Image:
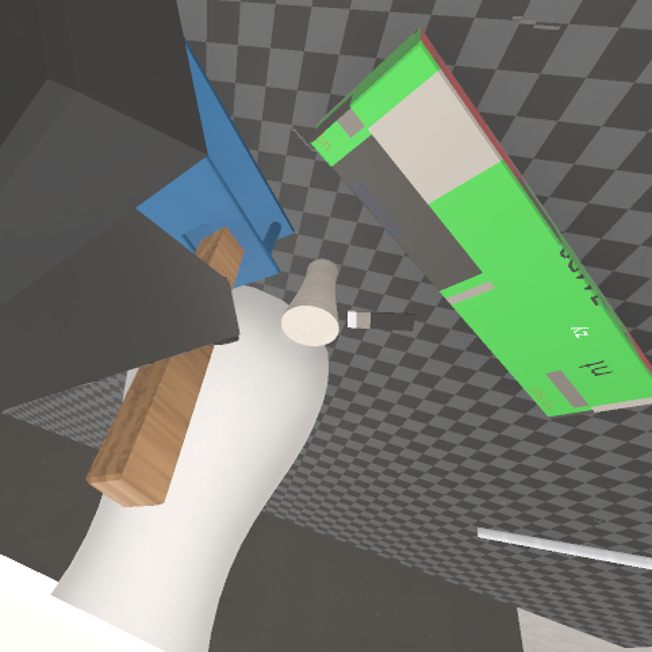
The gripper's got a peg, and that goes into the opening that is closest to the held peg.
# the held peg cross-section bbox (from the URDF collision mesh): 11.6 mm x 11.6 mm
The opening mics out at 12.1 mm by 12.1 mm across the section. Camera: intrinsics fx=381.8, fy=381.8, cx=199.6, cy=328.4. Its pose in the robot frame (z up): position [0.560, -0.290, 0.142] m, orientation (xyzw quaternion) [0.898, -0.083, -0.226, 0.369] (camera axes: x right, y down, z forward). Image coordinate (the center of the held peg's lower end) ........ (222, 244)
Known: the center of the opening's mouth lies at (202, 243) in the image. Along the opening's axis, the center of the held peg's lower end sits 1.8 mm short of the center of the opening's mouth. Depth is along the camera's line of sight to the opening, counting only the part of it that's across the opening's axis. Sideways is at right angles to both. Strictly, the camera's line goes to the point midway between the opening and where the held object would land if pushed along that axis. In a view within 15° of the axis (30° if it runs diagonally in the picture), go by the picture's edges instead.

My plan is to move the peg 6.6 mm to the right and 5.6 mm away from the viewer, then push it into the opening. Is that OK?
Not yet. That move goes the wrong way. Tilt the peg's rear end 4° to the left and 6° away from the viewer, pivoting on its tip. Twist it 3° clockwise, as seen from its rear end. Move the peg 6.6 mm to the left and 5.6 mm away from the viewer. Then slide it straight in.

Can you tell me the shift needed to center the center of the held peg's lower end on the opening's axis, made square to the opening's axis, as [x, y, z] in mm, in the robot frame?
[-8.7, 0.4, 0.0]

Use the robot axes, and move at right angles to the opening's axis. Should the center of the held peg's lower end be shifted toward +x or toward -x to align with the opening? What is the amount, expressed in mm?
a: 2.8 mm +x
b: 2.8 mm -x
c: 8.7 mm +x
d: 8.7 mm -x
d

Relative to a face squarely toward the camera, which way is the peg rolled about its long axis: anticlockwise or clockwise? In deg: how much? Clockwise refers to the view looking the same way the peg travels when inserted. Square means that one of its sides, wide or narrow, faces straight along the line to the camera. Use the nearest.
clockwise, 34°

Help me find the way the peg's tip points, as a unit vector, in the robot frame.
[-0.11, -0.03, -0.99]

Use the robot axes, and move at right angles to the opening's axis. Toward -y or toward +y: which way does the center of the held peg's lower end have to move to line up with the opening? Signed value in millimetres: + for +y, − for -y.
0.4
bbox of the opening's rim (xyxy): [181, 223, 224, 260]
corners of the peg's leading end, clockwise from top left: (204, 240), (225, 227), (242, 249), (220, 260)
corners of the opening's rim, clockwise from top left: (181, 235), (206, 223), (224, 250), (200, 260)
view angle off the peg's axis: 34°
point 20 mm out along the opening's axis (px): (183, 275)
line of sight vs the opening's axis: 40°
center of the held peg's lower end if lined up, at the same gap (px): (201, 245)
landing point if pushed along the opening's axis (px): (224, 241)
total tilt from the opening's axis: 7°
